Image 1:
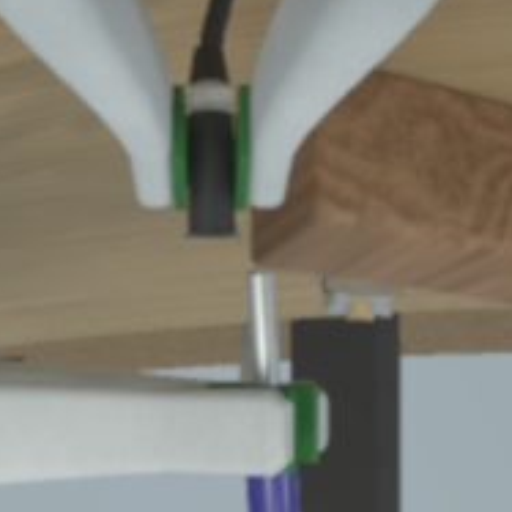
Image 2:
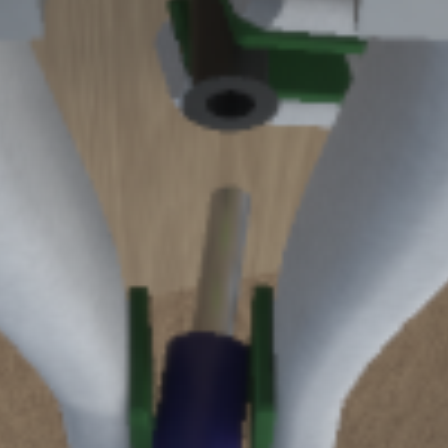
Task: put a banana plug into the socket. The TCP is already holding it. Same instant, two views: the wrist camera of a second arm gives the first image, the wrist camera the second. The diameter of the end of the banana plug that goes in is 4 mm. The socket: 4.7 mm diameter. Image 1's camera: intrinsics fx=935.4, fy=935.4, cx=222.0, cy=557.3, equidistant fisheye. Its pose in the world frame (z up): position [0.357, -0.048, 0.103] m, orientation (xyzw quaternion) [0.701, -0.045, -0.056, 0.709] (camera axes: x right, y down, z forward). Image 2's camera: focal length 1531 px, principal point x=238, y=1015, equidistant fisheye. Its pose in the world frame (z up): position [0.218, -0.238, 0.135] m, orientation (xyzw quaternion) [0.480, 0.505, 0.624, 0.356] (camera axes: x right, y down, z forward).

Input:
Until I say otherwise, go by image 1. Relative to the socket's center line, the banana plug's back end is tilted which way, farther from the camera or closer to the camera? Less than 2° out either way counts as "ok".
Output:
farther

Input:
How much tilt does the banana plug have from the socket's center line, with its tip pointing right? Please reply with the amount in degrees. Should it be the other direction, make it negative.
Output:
-2.6

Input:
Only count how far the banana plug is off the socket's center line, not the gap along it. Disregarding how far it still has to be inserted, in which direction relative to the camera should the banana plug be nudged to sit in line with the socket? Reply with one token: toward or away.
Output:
away

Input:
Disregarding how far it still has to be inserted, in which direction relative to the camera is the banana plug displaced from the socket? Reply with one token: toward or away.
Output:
toward

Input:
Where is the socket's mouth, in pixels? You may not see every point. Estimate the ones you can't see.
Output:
x=212, y=235

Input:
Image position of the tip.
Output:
x=259, y=269

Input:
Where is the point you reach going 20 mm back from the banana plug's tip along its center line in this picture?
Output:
x=267, y=400

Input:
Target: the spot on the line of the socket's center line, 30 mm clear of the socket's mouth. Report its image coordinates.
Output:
x=216, y=430

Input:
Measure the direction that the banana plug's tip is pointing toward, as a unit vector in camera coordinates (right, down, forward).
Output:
[-0.07, -0.93, -0.35]

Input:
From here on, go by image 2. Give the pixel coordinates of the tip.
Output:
x=231, y=193

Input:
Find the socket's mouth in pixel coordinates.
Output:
x=230, y=104

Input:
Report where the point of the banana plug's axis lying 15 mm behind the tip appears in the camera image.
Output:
x=213, y=324

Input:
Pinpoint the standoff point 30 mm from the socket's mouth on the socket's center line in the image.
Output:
x=234, y=378

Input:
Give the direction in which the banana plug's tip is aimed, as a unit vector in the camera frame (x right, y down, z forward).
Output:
[0.11, -0.99, 0.04]

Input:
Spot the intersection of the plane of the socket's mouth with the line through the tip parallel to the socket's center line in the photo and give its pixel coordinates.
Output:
x=230, y=147

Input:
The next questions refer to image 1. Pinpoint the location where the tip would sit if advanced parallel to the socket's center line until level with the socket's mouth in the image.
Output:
x=258, y=232
